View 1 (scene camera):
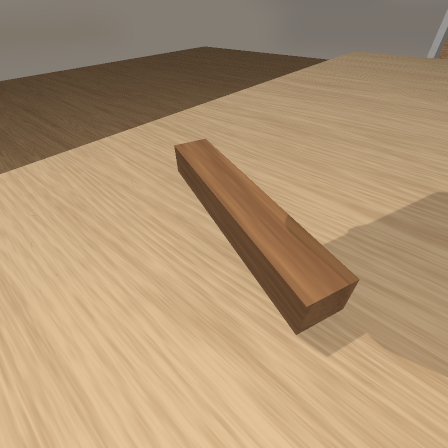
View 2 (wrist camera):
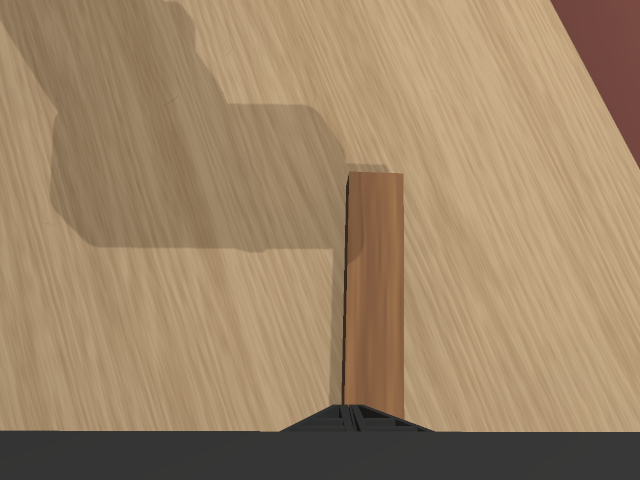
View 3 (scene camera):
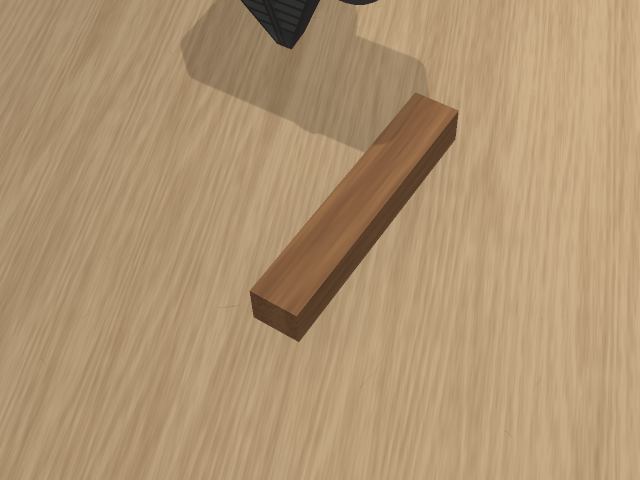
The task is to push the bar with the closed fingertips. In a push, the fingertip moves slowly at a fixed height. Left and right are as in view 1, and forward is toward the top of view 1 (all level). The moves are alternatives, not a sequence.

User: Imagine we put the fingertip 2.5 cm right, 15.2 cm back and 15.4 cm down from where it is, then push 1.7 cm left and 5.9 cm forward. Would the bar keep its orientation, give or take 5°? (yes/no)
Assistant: yes

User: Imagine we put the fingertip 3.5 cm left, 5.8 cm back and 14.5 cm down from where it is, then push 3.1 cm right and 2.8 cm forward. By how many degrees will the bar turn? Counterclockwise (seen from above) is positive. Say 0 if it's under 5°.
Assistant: 0

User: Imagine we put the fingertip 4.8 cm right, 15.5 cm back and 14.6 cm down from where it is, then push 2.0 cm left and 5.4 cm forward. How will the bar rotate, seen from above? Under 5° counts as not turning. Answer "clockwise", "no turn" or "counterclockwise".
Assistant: no turn
